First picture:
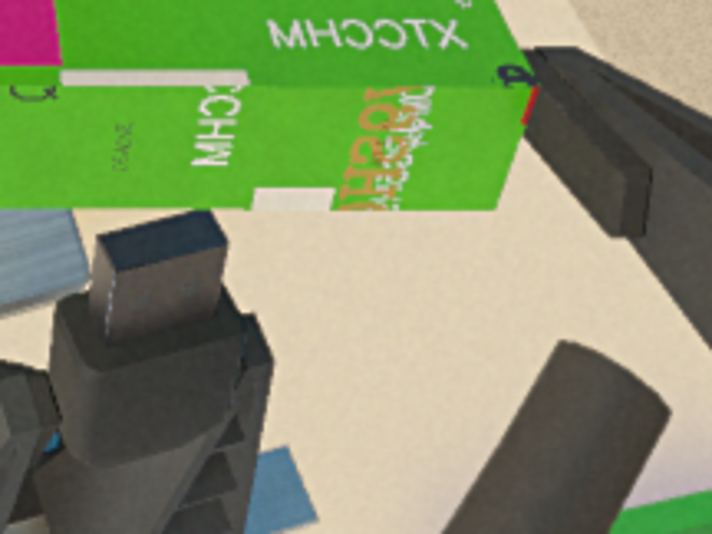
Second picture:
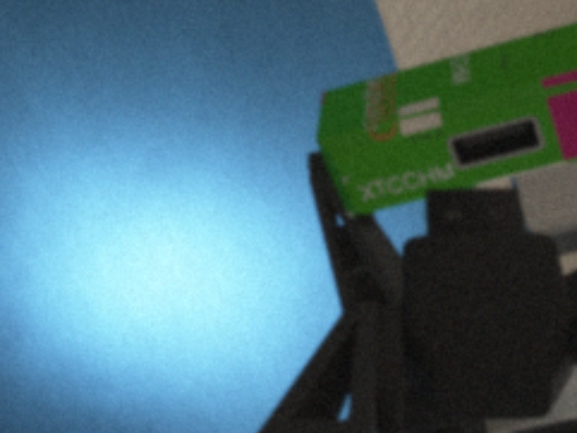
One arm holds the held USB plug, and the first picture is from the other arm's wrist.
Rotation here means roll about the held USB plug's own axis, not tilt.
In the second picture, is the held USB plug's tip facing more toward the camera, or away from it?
Away

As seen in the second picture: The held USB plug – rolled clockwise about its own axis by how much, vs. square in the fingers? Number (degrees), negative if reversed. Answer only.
0

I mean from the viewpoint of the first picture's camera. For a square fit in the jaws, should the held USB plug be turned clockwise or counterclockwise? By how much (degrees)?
0 deg
